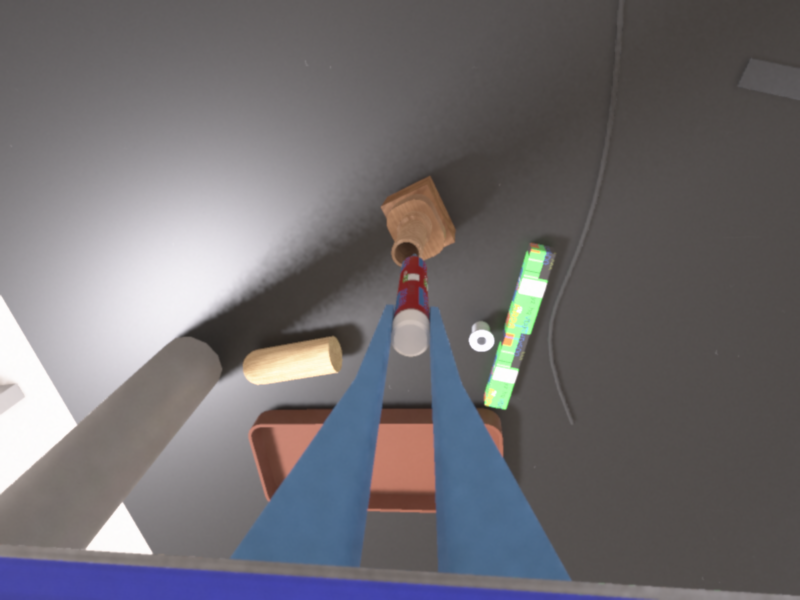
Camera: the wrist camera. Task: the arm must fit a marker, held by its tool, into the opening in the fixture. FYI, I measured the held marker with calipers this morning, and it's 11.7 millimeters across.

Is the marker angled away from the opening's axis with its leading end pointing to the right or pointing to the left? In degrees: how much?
left, 3°
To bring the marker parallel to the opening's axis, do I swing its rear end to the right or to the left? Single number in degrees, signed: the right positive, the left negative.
-3
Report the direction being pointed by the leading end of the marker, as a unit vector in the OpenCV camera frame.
[0.04, -0.32, 0.95]
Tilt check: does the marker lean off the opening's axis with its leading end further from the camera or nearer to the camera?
further
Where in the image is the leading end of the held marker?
(414, 254)
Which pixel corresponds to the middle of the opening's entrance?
(406, 253)
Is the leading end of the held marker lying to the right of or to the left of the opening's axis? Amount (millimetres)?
right, 4.0 mm
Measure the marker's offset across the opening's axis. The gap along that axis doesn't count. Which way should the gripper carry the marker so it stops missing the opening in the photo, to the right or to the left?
It should carry it to the left.
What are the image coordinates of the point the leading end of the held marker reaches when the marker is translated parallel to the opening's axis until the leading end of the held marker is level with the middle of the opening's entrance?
(414, 254)
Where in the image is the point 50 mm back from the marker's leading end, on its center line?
(413, 282)
